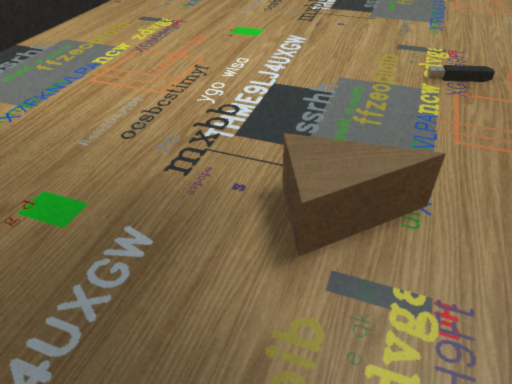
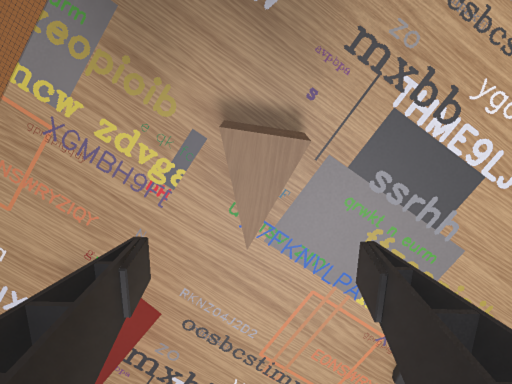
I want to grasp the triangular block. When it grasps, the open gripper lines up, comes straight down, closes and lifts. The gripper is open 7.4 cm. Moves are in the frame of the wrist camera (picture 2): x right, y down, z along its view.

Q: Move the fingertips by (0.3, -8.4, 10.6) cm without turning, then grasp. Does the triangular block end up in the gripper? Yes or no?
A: No

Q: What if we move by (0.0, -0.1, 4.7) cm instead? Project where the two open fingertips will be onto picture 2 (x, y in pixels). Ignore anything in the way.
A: (177, 238) and (331, 241)

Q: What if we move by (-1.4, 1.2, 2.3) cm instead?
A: (132, 278) and (310, 281)
